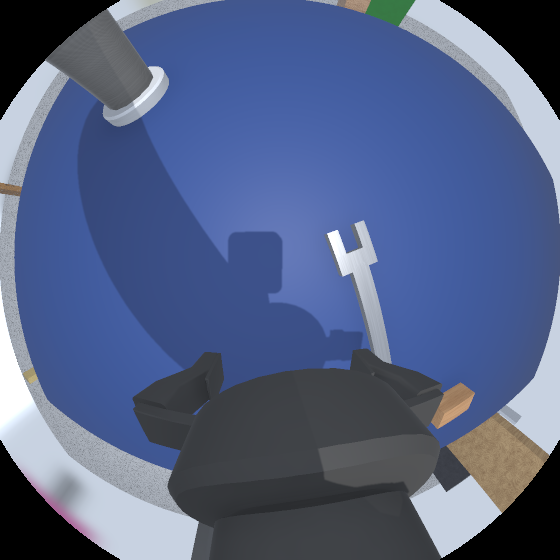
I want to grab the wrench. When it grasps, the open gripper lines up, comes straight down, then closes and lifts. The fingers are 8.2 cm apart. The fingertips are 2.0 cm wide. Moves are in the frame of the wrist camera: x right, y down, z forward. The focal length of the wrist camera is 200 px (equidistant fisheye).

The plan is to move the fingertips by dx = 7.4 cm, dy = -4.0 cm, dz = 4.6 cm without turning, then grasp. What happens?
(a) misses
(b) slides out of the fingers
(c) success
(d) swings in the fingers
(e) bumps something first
c

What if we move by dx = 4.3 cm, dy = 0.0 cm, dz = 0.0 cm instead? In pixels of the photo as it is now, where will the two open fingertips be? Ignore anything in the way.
(291, 368) and (404, 355)

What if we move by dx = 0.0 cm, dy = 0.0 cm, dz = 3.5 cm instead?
(234, 348) and (336, 346)

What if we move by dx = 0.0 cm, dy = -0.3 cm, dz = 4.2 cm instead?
(236, 342) and (334, 340)

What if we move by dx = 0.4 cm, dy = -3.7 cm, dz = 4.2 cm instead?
(239, 301) and (340, 300)
